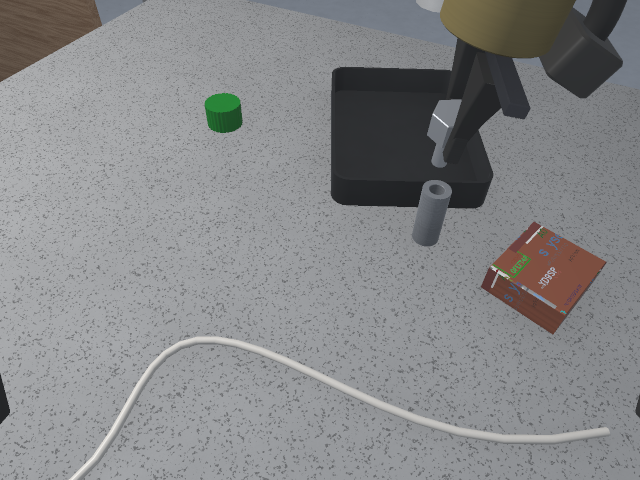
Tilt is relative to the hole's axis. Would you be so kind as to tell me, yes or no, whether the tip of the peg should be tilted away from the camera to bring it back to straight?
No
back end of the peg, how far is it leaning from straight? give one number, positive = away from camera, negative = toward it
-9°
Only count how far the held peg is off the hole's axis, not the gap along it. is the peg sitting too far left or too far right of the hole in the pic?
too far left
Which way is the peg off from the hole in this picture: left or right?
left
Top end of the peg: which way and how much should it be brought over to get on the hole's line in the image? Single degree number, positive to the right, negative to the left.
-3°
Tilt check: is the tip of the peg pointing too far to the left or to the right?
left
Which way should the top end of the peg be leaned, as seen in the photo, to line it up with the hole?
Left
